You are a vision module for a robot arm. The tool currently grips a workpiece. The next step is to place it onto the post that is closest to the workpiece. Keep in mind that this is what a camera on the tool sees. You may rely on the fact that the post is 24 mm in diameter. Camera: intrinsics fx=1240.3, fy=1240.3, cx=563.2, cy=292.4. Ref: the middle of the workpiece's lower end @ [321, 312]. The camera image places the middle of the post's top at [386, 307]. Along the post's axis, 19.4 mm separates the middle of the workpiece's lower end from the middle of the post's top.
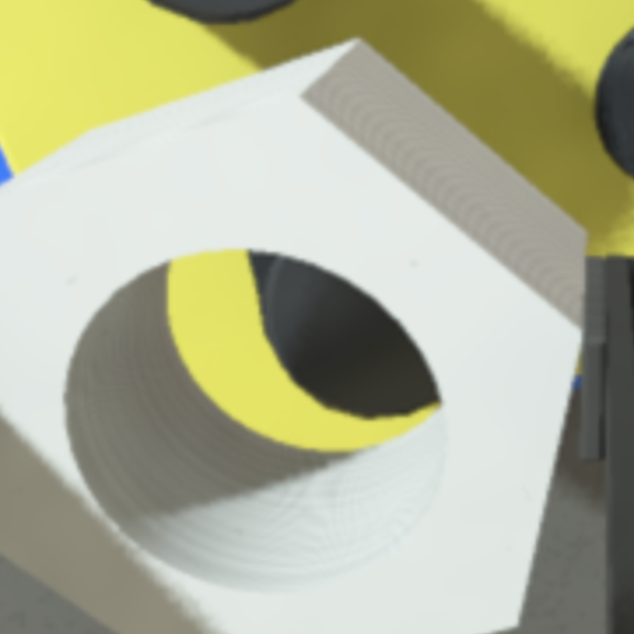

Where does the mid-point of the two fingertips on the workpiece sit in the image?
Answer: [310, 306]
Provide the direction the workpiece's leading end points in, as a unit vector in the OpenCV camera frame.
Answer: [0.03, -0.36, 0.93]
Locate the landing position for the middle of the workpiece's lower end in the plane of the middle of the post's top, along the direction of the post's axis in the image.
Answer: [302, 261]
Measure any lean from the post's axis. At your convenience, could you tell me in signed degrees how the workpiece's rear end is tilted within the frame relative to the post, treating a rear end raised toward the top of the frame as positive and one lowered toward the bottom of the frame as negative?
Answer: -7.0°
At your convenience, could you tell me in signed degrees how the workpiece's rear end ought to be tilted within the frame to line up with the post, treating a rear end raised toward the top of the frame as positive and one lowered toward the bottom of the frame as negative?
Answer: +7.0°
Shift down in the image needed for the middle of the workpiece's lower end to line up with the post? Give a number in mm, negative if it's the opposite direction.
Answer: 5.0
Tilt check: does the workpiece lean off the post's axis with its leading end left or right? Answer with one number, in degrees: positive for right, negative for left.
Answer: 17.5
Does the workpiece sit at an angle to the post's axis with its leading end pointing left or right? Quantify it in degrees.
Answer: 17.5° right
